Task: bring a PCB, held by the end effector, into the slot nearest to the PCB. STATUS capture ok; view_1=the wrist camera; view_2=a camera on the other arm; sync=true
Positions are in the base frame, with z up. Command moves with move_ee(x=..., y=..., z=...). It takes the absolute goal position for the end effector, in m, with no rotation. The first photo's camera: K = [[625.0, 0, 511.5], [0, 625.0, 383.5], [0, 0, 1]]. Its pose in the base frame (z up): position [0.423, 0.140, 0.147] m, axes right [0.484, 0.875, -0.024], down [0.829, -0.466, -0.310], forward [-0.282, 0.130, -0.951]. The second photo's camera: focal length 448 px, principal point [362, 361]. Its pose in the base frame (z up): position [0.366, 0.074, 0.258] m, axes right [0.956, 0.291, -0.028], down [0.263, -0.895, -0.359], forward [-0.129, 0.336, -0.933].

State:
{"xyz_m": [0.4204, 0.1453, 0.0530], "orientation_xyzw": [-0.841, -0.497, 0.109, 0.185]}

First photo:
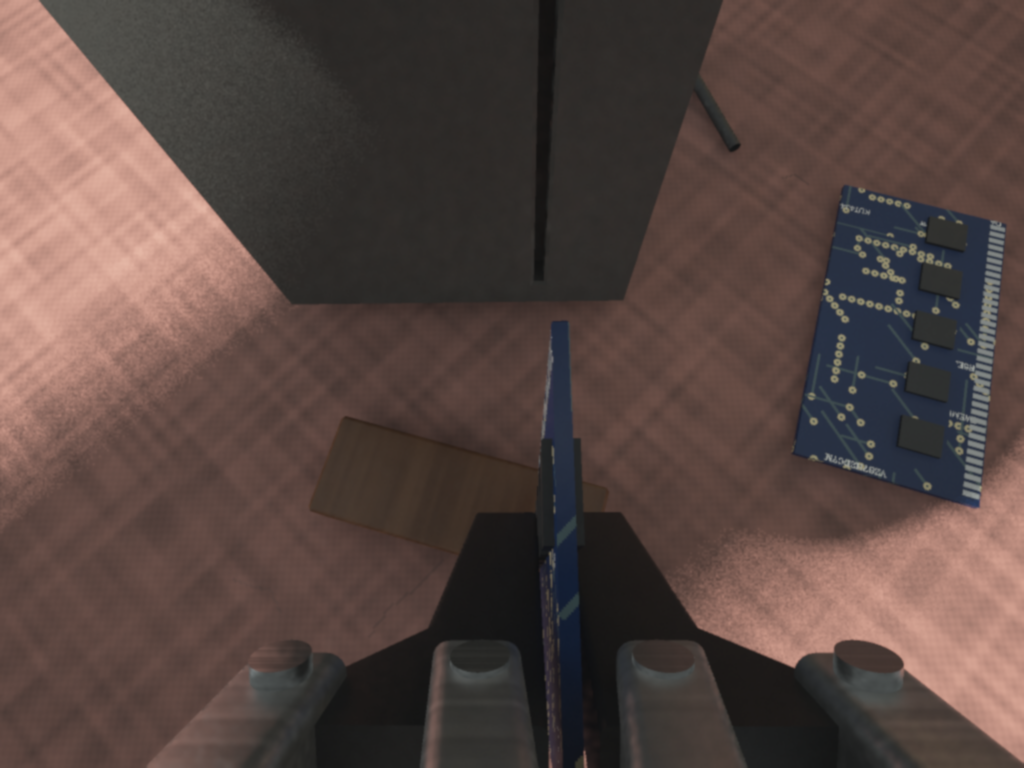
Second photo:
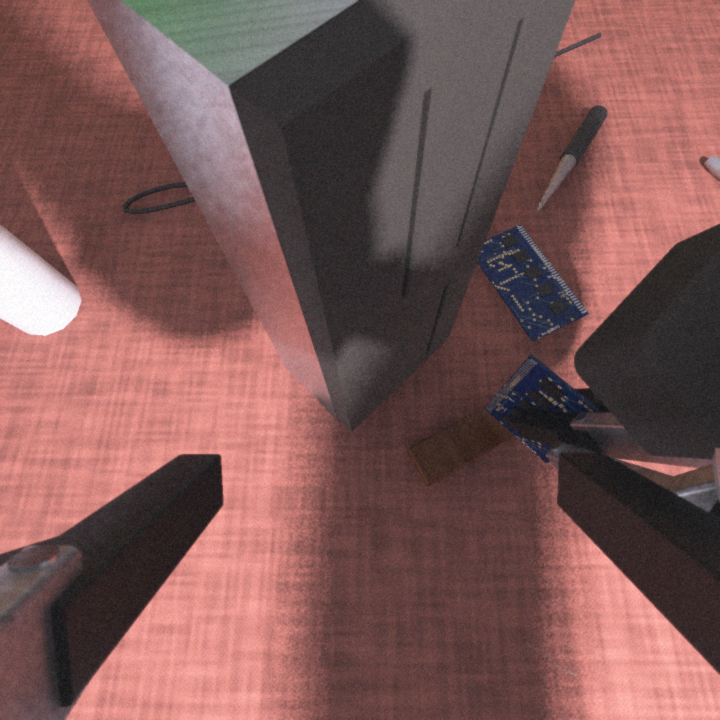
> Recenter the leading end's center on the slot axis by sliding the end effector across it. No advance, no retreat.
move_ee(x=0.4204, y=0.1453, z=0.0533)
